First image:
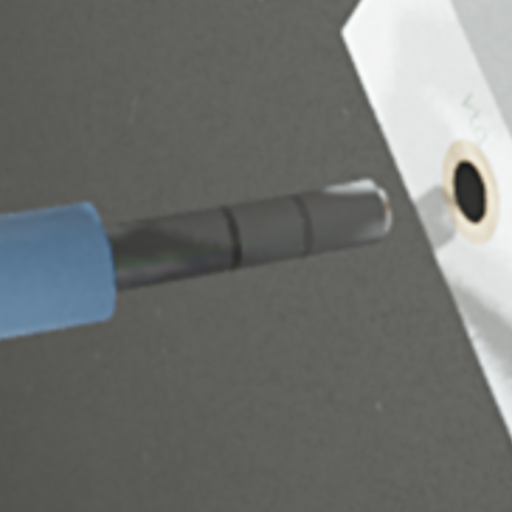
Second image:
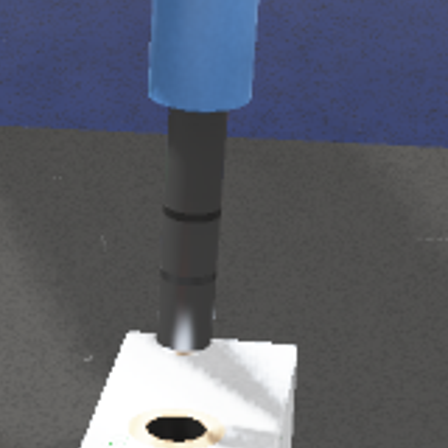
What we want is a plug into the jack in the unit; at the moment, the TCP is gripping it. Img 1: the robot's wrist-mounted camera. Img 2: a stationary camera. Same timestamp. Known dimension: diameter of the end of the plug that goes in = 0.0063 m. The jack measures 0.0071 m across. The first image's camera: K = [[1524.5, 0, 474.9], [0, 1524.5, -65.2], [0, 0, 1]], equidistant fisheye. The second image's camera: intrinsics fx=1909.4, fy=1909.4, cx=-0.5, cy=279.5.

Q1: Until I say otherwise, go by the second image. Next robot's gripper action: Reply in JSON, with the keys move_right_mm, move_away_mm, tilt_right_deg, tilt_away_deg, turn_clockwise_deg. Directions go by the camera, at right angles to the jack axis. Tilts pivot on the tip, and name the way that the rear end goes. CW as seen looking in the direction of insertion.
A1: {"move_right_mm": -0.5, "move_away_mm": 0.3, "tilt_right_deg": -1, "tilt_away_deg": 2, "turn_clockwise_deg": 0}
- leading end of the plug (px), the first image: (380, 210)
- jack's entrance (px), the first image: (470, 191)
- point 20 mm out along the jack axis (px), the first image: (298, 227)
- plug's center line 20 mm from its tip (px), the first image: (195, 244)
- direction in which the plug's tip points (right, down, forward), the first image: [0.86, -0.09, 0.51]
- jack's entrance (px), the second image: (176, 428)
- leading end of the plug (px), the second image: (183, 347)
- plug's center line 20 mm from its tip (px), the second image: (193, 182)
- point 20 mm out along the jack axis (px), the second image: (182, 267)
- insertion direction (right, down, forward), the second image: [0.00, 0.93, 0.37]
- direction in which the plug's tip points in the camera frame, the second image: [-0.02, 0.92, 0.40]
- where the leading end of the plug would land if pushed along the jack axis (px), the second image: (180, 430)
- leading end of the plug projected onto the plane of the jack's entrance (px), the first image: (467, 191)
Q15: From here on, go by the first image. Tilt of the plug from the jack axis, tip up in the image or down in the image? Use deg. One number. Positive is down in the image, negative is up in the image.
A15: +1
